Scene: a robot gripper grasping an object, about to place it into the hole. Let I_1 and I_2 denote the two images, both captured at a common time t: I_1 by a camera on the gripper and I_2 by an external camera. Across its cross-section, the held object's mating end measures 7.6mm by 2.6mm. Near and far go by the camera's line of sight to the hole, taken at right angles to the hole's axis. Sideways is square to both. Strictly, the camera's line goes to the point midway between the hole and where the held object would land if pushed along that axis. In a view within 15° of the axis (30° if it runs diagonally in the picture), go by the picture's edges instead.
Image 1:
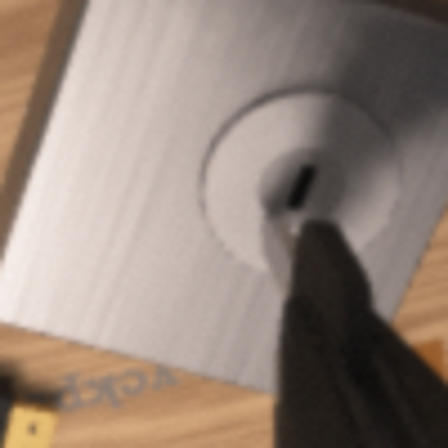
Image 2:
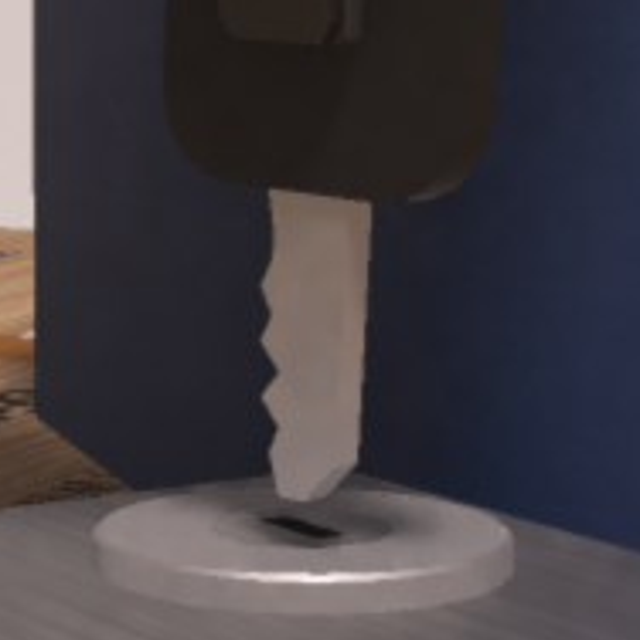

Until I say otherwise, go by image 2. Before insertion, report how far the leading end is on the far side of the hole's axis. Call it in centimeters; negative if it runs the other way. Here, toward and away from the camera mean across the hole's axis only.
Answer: -0.69

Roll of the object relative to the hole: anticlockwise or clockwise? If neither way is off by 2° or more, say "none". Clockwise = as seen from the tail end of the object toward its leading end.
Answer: Anticlockwise

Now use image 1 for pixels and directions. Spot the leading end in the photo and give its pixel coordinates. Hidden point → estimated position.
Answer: (269, 222)

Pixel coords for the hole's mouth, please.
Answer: (301, 187)

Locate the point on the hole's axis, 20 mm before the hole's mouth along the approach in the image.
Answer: (334, 238)

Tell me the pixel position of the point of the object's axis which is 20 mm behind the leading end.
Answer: (298, 283)

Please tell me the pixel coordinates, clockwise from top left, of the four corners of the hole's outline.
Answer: (302, 163), (319, 167), (300, 212), (283, 207)

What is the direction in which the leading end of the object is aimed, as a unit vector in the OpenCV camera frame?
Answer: [0.01, -0.42, 0.91]

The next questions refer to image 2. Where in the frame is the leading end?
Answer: (302, 495)

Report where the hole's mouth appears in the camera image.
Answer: (301, 527)

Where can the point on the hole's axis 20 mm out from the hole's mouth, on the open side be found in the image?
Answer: (306, 263)

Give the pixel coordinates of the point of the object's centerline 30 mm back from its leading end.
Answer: (323, 78)

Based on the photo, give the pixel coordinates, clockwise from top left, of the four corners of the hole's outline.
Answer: (256, 520), (287, 516), (347, 535), (316, 539)

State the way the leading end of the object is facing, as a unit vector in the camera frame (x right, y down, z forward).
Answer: [-0.02, 0.96, 0.26]

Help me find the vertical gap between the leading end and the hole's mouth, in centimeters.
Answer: 0.39 cm

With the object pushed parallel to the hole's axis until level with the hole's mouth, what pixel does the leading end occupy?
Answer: (301, 548)

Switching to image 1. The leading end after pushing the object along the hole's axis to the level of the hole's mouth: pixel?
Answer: (264, 212)
